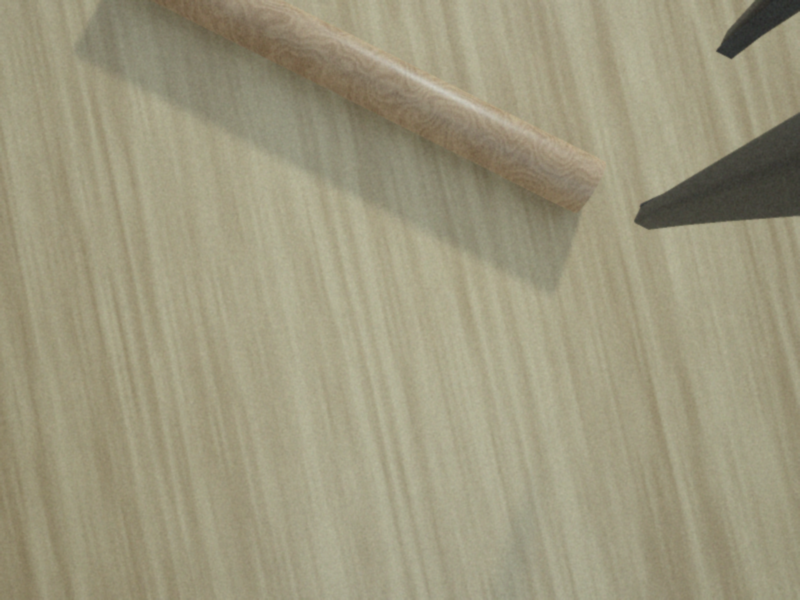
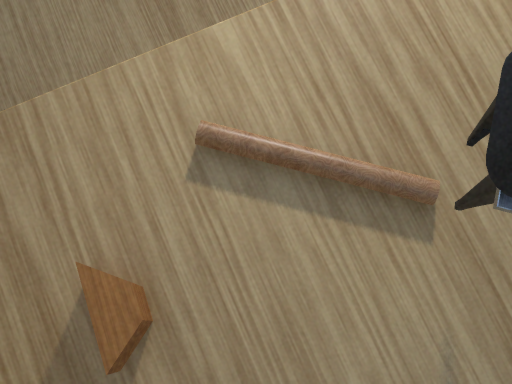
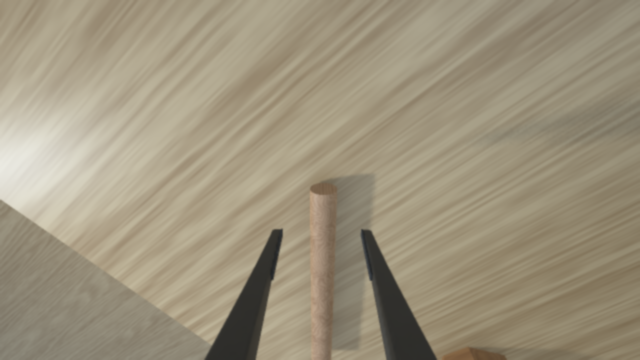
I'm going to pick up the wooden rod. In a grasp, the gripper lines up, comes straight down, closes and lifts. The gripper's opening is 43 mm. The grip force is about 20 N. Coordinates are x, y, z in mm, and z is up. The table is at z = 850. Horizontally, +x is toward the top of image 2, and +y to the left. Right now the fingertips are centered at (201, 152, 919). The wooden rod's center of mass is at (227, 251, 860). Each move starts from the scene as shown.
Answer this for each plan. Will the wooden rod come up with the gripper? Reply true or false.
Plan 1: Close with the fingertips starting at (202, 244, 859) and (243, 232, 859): true
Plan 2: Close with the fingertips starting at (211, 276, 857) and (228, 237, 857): false
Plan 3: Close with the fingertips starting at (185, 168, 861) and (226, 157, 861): true
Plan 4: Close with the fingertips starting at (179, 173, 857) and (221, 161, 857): true
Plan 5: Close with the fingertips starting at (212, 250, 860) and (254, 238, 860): true
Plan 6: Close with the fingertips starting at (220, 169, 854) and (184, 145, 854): false
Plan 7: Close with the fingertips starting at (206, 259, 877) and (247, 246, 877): false
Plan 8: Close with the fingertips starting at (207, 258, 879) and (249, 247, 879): false
